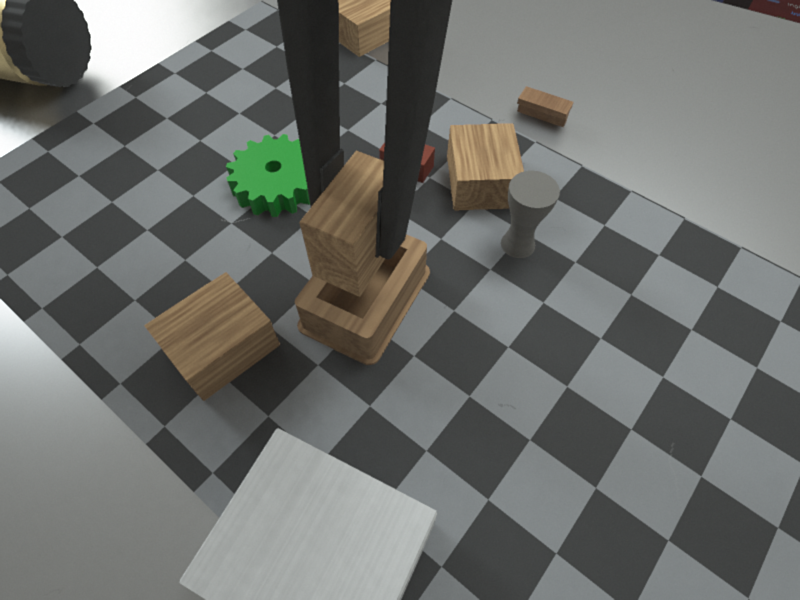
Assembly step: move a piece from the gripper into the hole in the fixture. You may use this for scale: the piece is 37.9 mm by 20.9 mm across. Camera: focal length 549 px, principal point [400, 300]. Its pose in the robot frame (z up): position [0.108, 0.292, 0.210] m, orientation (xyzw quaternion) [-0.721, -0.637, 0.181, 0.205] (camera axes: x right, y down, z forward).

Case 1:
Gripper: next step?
It's lined up and straight, so guide it straight in.
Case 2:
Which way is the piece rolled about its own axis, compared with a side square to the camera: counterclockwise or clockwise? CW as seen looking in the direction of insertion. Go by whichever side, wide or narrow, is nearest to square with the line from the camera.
Clockwise
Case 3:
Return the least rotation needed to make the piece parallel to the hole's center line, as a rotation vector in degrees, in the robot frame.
[0, 0, 0]
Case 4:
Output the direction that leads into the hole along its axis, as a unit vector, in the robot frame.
[0.00, 0.00, -1.00]
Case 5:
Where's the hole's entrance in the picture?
[363, 272]
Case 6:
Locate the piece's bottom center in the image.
[360, 250]
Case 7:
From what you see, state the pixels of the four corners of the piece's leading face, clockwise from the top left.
[361, 208], [406, 226], [359, 297], [312, 275]
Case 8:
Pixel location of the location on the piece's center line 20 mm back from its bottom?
[357, 217]
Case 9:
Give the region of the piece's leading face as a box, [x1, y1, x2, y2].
[312, 208, 406, 297]
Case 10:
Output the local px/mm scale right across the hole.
2.4
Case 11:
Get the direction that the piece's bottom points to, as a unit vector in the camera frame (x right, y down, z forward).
[0.00, 0.52, 0.85]
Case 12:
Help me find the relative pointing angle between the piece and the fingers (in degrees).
8.4
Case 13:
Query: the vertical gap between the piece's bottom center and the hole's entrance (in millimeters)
15.2
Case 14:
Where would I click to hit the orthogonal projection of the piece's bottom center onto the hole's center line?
[360, 250]
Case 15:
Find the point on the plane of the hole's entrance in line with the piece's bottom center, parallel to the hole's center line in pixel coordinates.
[362, 272]
